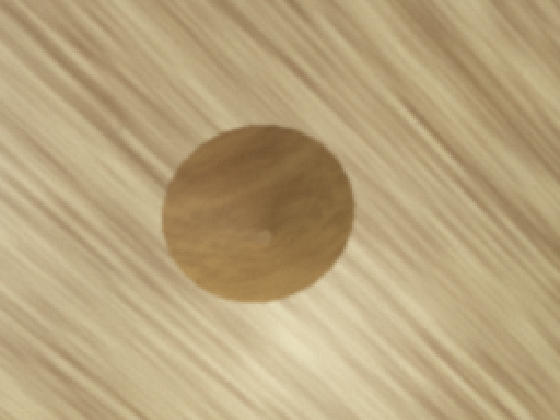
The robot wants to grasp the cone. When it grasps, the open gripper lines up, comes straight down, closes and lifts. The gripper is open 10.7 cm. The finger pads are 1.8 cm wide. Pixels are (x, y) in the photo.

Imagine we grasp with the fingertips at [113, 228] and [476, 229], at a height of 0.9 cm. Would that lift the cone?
No.
